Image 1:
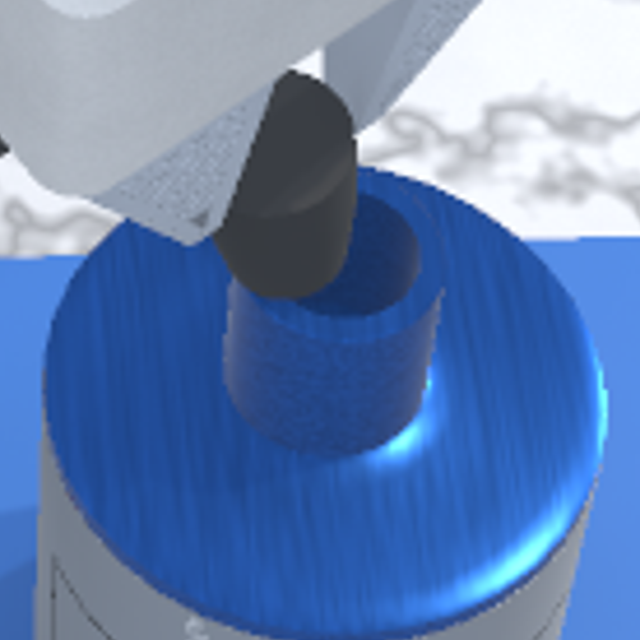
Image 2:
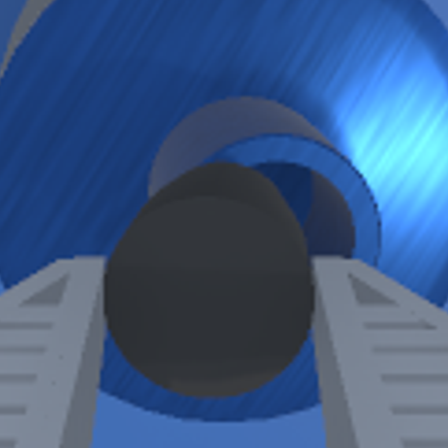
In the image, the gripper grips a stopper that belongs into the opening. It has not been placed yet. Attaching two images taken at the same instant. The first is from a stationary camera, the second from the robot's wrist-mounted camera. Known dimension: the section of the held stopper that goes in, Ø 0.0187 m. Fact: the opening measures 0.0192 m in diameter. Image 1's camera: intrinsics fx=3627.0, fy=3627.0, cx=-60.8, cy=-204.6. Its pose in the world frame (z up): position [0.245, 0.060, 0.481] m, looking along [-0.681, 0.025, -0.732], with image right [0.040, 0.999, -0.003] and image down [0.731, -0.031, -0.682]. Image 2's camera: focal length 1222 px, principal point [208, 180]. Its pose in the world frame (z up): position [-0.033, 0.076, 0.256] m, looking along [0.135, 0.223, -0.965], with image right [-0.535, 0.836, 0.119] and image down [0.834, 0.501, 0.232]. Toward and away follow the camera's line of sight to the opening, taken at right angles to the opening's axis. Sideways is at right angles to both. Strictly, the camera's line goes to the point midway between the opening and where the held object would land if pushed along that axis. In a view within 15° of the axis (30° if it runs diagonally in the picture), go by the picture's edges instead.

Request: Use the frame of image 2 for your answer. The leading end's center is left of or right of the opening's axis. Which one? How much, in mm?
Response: Left, 4.3 mm
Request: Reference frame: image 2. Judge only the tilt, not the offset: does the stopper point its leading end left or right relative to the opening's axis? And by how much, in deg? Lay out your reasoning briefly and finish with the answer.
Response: Leading end at [223, 227]
20 mm back along its center line: [210, 285]
If it were straight, that would be at [250, 283]
The difference has a component of 35.2 px left
At about 10.39 px/mm, that's 35.2 / 10.39 = 3.4 mm
Its back end leans asin(3.4 / 20) = 10° that way, so its leading end points right
So: Right, 10°
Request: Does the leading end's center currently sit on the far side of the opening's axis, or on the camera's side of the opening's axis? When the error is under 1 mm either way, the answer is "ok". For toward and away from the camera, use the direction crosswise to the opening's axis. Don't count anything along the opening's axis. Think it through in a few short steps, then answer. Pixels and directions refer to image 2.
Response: Image 2: leading end at [223, 227], opening at [274, 242]
Image 1: leading end at [285, 243], opening at [340, 252]
Let g be the gap along the axis, d the offset away from image 2's camera, and s the offset to the right in image 2
s ≈ -4.3 mm
In image 2 it looks -4.4 mm out along the axis: 0.33 g + 0.94 d + 0.04 s = -4.4
In image 1 it looks 0.1 mm out along the axis: 0.59 g - 0.23 d + 0.77 s = 0.1
Solving: g = 3.5 mm, d = -5.7 mm
So: Camera's side
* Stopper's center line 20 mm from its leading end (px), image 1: [272, 159]
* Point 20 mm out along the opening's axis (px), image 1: [354, 151]
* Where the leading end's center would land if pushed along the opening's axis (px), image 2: [219, 218]
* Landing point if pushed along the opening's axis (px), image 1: [283, 261]
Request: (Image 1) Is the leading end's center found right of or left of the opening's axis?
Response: Left
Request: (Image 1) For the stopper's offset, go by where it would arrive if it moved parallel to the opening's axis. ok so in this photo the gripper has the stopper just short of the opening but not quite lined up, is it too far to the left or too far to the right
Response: too far to the left
